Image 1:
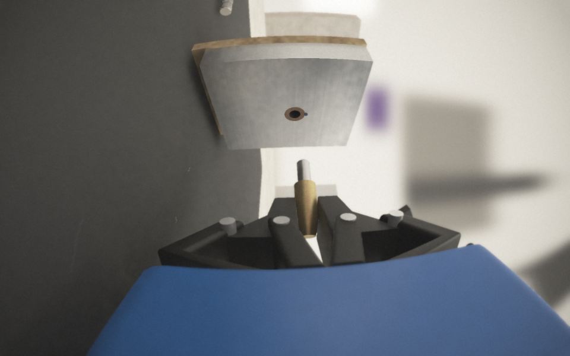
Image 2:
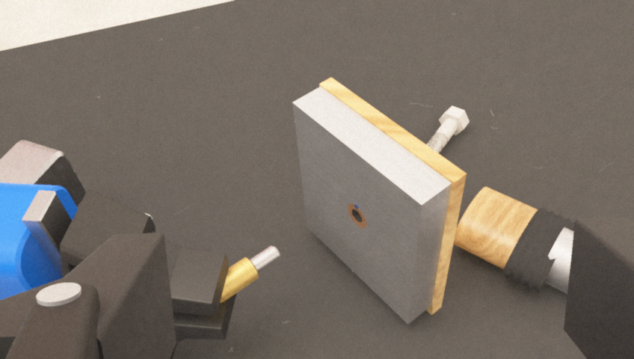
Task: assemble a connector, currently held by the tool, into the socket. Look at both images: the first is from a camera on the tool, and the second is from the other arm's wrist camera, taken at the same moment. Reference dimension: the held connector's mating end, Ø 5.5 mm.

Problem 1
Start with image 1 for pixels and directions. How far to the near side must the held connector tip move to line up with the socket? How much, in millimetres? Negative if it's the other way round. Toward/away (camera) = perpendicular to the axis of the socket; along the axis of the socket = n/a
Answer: -6.0
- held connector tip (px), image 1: (302, 161)
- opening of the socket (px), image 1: (294, 114)
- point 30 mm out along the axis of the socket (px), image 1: (298, 163)
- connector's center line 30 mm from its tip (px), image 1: (308, 230)
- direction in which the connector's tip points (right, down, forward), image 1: [-0.03, -0.88, 0.47]
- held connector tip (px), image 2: (276, 251)
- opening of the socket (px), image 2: (356, 215)
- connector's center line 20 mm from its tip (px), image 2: (230, 282)
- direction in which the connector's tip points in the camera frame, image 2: [0.78, -0.49, 0.38]
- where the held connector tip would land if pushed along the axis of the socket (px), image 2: (346, 203)
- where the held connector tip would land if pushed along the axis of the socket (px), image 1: (298, 106)
